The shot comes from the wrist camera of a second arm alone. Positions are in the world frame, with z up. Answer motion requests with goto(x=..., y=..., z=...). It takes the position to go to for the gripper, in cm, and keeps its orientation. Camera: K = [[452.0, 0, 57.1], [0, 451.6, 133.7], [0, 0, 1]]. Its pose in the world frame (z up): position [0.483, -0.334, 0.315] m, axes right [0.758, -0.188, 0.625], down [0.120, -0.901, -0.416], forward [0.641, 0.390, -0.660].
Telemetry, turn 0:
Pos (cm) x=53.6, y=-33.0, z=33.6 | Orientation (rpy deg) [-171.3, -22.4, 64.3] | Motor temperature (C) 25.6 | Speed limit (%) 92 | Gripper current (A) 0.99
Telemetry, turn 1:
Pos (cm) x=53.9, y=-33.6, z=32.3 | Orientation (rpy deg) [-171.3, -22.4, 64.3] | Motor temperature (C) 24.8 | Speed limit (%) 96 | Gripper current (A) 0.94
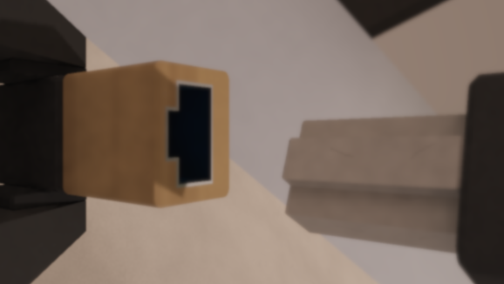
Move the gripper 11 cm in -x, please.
goto(x=42.9, y=-33.6, z=32.3)

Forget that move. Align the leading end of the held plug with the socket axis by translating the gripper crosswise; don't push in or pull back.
goto(x=53.2, y=-33.2, z=32.5)
